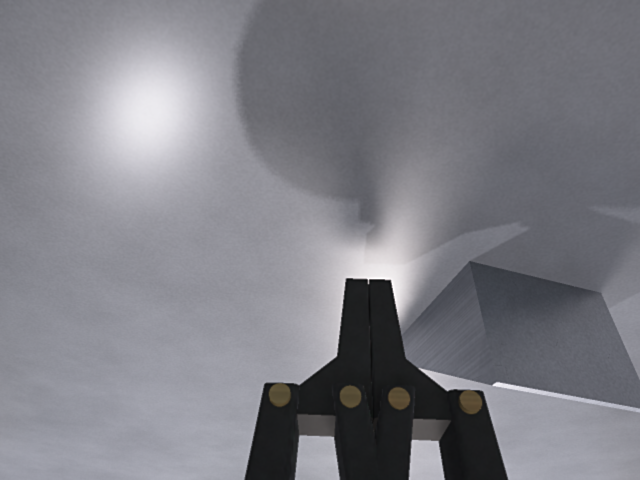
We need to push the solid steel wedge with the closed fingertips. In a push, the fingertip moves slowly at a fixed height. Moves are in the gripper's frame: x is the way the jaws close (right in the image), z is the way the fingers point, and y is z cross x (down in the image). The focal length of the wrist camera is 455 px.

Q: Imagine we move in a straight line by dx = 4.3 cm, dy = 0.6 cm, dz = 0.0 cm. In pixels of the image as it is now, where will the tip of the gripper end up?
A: [516, 310]

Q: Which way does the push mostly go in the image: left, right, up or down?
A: right

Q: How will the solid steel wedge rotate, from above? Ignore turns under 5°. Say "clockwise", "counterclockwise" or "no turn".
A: clockwise

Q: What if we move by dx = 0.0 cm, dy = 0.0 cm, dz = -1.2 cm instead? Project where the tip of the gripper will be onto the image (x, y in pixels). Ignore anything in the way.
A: [367, 331]

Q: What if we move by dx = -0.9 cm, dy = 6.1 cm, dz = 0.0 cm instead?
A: [329, 384]

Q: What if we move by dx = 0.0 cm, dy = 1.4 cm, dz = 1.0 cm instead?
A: [362, 292]

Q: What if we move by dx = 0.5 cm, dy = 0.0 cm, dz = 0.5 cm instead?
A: [382, 278]
